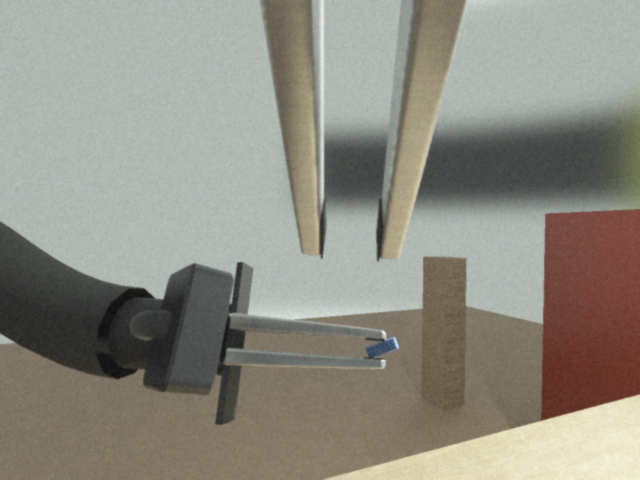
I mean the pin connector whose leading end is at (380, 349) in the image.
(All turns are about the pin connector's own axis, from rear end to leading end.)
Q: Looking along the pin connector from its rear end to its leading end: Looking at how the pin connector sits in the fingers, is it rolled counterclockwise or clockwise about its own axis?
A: clockwise
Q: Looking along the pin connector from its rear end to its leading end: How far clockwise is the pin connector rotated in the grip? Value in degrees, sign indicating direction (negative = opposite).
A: 22
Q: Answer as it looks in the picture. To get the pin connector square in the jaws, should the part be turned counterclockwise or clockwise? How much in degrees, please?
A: clockwise, 22°
